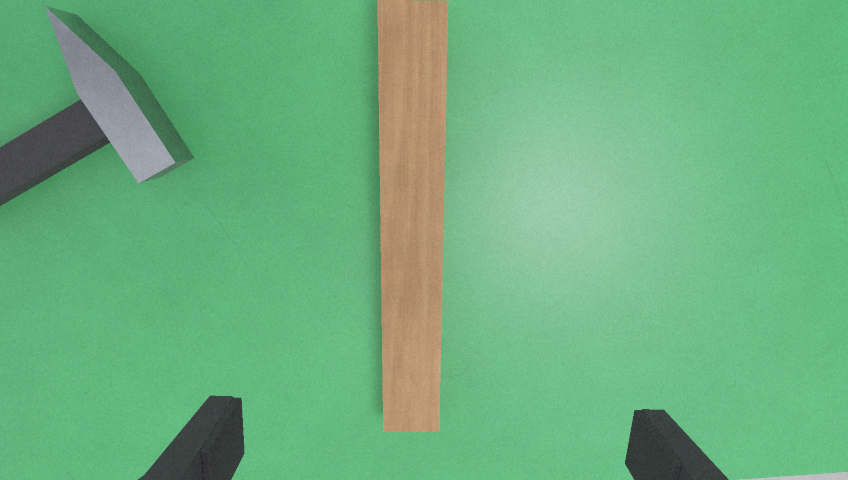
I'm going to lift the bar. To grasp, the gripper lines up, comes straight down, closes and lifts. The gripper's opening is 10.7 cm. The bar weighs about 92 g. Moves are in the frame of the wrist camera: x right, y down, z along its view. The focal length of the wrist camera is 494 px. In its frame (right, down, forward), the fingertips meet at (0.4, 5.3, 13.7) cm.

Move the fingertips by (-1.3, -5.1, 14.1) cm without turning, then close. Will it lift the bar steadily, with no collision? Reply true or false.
false

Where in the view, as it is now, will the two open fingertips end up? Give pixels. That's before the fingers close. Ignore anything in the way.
(312, 238) and (502, 246)

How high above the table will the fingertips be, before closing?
2.0 cm

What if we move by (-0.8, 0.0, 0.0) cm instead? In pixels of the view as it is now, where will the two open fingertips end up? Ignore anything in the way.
(214, 425) and (600, 436)

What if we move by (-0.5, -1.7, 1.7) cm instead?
(247, 351) and (591, 362)

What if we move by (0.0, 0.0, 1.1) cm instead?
(256, 411) and (614, 422)

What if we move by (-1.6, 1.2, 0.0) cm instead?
(184, 468) and (570, 479)

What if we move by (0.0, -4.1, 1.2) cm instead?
(258, 272) and (612, 286)

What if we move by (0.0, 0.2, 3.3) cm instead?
(279, 393) and (588, 402)

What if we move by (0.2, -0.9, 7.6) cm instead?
(313, 337) and (560, 345)
